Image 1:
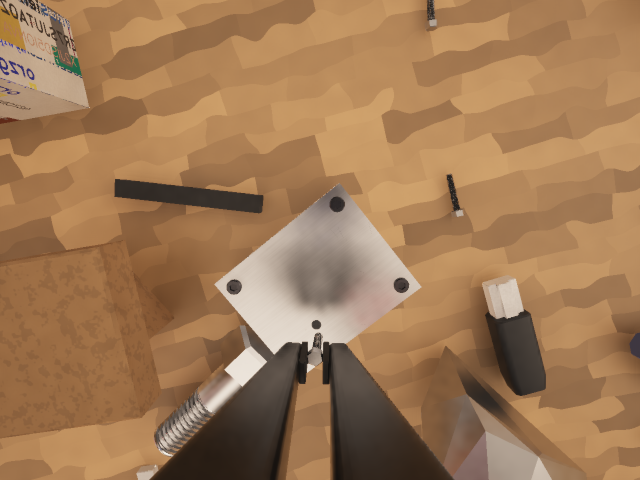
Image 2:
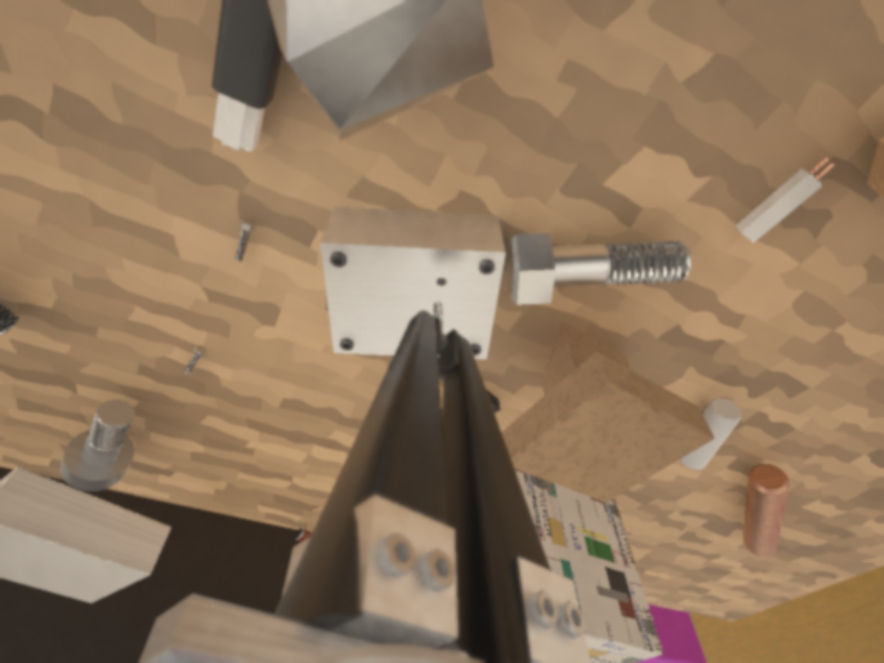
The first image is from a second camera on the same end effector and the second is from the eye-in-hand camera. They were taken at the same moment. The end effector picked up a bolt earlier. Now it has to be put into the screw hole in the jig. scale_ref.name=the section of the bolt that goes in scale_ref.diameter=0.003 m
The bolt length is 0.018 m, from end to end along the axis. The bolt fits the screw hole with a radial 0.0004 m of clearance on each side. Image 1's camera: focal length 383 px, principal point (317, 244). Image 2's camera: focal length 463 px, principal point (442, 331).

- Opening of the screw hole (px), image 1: (316, 324)
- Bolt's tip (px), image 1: (318, 336)
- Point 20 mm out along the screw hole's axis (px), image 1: (314, 345)
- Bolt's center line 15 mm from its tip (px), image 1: (315, 354)
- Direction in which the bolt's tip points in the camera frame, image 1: [0.07, -0.13, 0.99]
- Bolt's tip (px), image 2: (437, 304)
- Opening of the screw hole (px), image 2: (441, 281)
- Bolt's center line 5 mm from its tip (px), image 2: (438, 314)
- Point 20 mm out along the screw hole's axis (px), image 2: (441, 318)
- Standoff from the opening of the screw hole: 1.32 cm
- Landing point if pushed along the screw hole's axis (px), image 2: (437, 281)
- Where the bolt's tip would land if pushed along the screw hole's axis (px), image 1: (319, 323)
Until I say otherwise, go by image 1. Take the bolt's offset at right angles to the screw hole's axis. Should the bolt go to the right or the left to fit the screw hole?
It should go to the left.
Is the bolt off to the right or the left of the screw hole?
It's off to the right.
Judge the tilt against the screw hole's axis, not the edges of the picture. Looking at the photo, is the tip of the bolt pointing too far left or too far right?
It's pointing too far right.
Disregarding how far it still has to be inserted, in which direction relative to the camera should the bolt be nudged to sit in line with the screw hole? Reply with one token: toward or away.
away
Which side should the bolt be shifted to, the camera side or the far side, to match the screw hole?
The far side, 0.7 mm.
